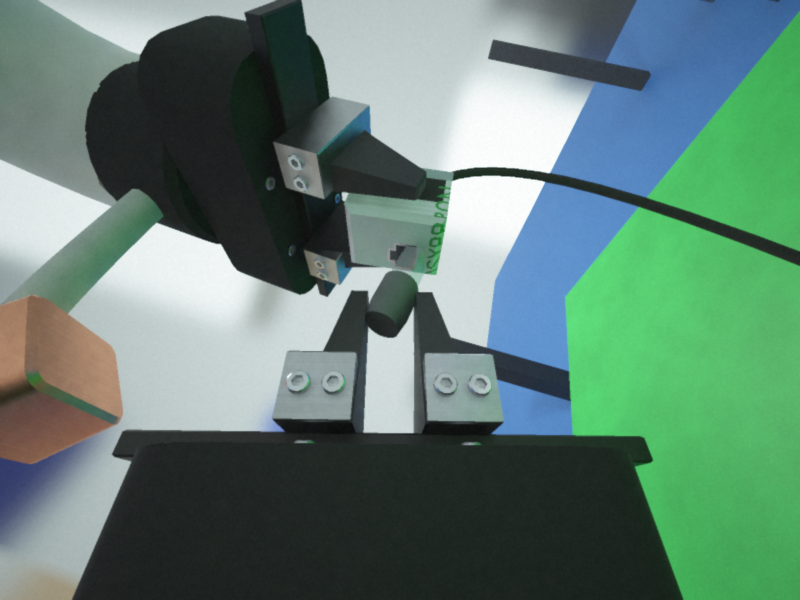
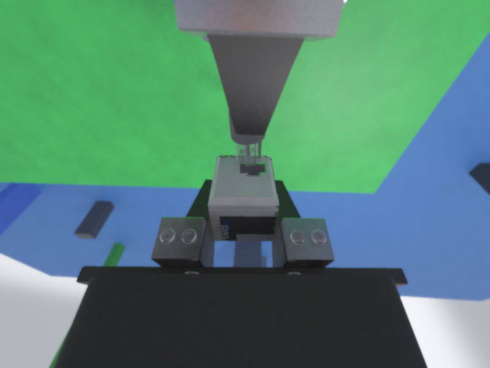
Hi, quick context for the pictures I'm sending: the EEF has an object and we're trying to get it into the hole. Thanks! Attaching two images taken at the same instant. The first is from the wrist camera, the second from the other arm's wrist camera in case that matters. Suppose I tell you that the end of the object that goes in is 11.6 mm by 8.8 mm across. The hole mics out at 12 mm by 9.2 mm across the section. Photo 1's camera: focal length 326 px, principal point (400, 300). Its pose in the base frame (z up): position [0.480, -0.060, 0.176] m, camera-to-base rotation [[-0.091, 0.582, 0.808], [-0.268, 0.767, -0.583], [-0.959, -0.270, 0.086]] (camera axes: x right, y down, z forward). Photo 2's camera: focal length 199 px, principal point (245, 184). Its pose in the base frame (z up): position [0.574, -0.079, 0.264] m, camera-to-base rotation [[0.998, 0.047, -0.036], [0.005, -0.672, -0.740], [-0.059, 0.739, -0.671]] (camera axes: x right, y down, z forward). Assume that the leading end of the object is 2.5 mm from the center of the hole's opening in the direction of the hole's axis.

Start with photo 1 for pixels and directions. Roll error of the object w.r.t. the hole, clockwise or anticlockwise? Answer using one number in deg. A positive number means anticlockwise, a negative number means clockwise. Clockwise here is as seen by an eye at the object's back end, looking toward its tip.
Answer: 11
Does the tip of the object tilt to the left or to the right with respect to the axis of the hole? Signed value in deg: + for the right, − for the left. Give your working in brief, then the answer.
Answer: Tip at (416, 258)
30 mm back along its center line: (385, 317)
If it were straight, that would be at (403, 323)
The difference has a component of 18.5 px to the left
At about 3.03 px/mm, that's 18.5 / 3.03 = 6.1 mm
Its back end leans asin(6.1 / 30) = 12° that way, so its tip points to the right
=> 12
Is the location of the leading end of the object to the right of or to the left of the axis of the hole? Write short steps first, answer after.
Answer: Tip at (416, 258), hole at (404, 257)
Gap along the axis ≈ 2.5 mm
Pushed straight in, it lands at (417, 254)
Its miss has a component of 11.9 px to the right
Scale that way ≈ 2.54 px/mm
Offset = 11.9 / 2.54 = 4.7 mm
=> right
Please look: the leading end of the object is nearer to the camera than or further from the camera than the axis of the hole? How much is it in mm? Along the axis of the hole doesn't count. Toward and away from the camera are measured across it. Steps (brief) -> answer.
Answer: Photo 1: tip at (416, 258), hole at (404, 257)
Photo 2: tip at (248, 158), hole at (253, 168)
Let g be the gap along the axis, d the offset away from photo 1's camera, and s the offset to the right in photo 1
s ≈ 4.7 mm
In photo 1 it looks -0.5 mm out along the axis: 0.72 g + 0.69 d - 0.02 s = -0.5
In photo 2 it looks -3.1 mm across the axis (right is positive): 1.0 d + 0.03 s = -3.1
Solving: g = 2.5 mm, d = -3.2 mm
=> 3.2 mm nearer
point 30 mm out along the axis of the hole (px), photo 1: (389, 319)
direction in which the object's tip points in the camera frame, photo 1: [0.37, -0.72, 0.59]
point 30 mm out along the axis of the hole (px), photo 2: (256, 109)
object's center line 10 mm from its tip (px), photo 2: (248, 143)
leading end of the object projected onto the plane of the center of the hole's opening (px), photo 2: (248, 162)
